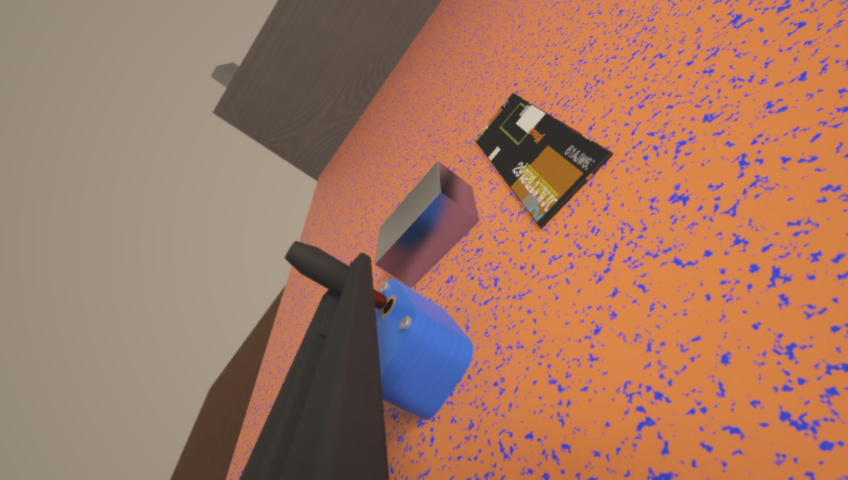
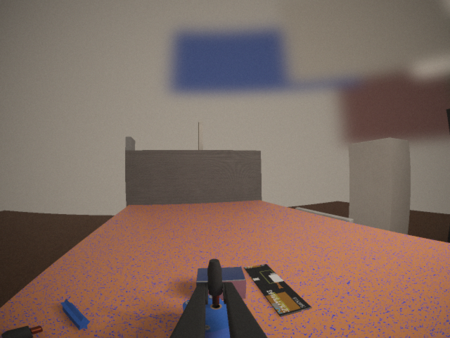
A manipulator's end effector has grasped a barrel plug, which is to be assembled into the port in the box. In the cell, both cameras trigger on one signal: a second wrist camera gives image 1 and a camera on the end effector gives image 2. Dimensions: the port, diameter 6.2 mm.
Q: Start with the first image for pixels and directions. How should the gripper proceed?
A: It's lined up and straight, so push it straight in.
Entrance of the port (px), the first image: (388, 306)
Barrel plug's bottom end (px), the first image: (383, 303)
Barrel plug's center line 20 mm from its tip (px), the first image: (336, 276)
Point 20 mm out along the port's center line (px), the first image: (341, 279)
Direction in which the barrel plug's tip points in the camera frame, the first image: [0.78, 0.51, 0.35]
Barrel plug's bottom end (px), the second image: (215, 304)
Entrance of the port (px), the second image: (216, 306)
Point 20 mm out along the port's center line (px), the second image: (215, 284)
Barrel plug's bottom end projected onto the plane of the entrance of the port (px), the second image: (216, 306)
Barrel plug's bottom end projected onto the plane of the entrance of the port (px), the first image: (388, 306)
